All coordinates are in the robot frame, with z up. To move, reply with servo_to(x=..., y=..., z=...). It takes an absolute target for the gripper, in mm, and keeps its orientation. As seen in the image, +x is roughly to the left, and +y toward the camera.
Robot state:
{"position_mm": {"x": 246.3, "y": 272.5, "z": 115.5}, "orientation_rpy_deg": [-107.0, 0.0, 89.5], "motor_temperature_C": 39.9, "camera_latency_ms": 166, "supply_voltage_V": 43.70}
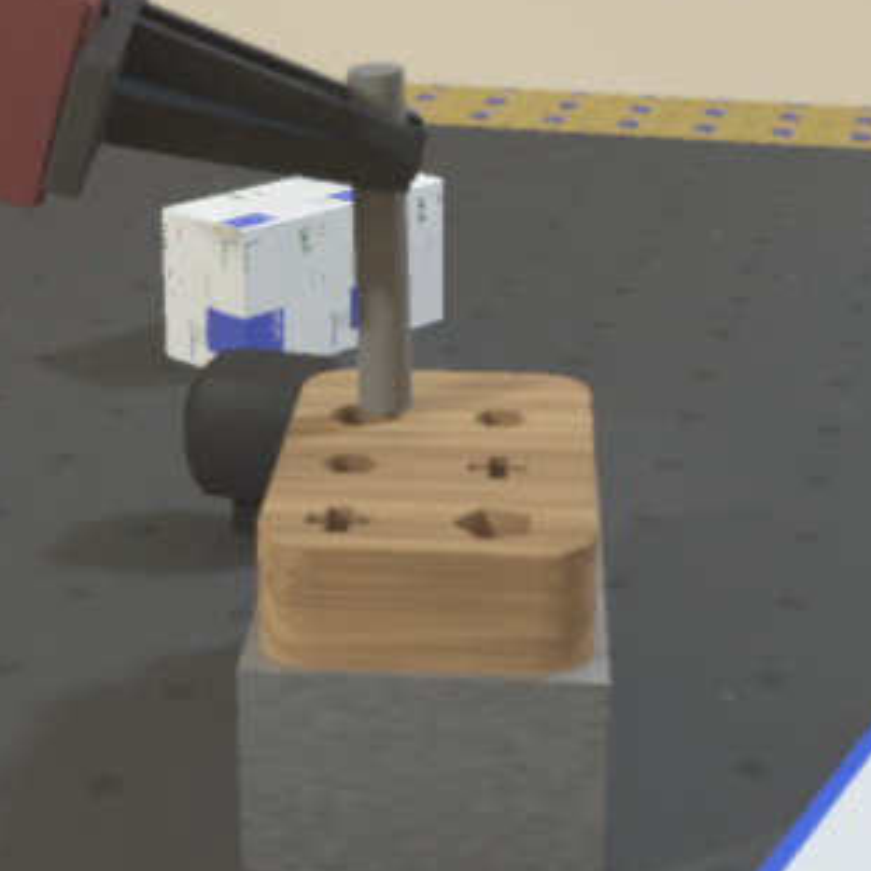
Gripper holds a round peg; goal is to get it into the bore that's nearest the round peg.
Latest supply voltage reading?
43.70 V
